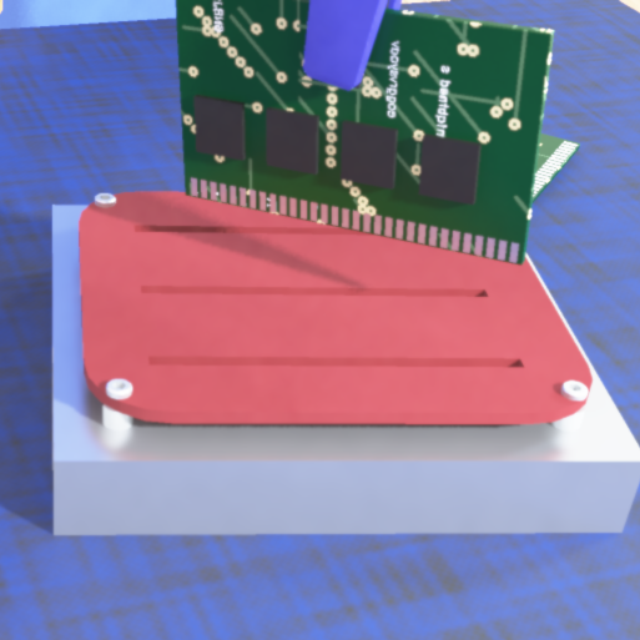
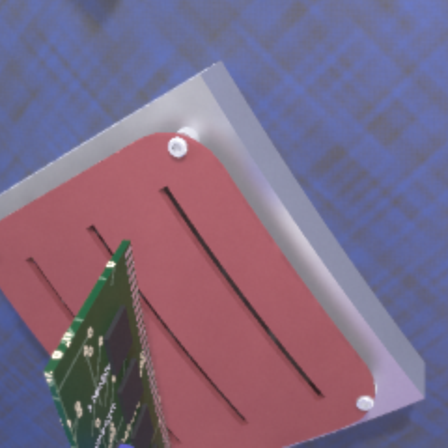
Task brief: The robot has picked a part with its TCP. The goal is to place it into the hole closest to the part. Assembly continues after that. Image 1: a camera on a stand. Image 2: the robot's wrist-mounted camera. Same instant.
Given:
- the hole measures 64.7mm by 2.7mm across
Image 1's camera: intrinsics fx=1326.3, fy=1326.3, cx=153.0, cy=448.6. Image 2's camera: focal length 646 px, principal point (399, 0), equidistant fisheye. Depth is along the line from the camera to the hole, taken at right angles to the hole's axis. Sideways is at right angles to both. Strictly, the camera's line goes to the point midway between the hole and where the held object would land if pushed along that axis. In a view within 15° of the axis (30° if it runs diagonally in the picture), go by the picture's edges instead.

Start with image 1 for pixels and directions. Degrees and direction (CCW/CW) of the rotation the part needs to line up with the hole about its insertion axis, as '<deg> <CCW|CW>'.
33 CCW

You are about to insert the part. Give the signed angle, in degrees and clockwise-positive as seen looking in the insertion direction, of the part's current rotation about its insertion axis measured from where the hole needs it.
+33°

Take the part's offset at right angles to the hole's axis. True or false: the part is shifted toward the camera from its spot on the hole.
True

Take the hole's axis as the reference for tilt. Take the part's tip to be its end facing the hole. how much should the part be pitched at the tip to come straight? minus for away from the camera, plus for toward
+2°

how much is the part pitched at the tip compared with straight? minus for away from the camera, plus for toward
-2°

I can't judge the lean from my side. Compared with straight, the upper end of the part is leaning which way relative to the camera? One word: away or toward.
toward

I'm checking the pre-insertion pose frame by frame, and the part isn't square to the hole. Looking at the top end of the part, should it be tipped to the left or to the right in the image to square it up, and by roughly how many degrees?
To the right, about 6°

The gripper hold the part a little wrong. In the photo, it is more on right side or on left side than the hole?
Right side

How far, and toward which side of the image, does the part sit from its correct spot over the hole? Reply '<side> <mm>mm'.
right 3.6mm

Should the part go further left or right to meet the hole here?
left
